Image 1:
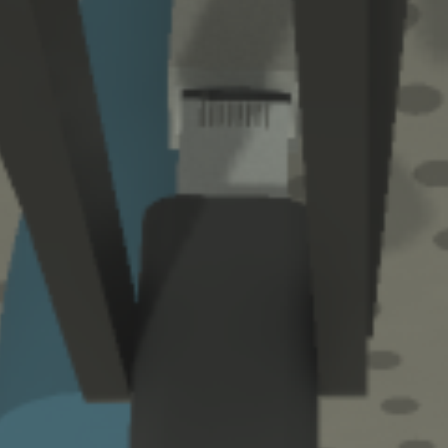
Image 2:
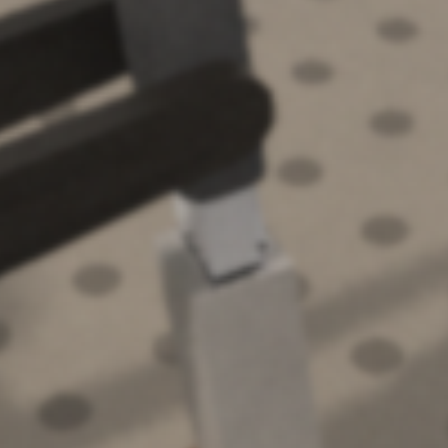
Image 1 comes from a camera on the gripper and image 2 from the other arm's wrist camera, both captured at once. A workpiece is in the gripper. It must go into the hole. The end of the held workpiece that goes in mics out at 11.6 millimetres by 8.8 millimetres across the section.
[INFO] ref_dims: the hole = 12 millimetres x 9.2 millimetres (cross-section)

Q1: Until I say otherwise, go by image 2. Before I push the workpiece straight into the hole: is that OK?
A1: Yes. It's lined up and straight, so push it straight in.
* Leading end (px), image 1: (234, 118)
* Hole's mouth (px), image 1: (235, 111)
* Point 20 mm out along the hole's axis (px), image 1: (230, 257)
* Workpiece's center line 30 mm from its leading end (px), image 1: (227, 347)
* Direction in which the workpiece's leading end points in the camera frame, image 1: [-0.02, -0.89, 0.45]
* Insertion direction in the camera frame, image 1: [-0.02, -0.89, 0.45]
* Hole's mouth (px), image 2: (221, 250)
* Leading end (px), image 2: (219, 244)
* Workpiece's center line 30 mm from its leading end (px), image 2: (188, 62)
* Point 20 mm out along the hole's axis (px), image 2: (200, 133)
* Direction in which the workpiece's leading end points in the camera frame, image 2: [0.07, 0.83, 0.56]
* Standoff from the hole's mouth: 0.001 m
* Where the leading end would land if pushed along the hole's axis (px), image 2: (220, 251)
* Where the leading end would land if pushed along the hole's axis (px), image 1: (235, 110)
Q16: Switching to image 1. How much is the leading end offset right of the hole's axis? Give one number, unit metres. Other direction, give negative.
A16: 0.000
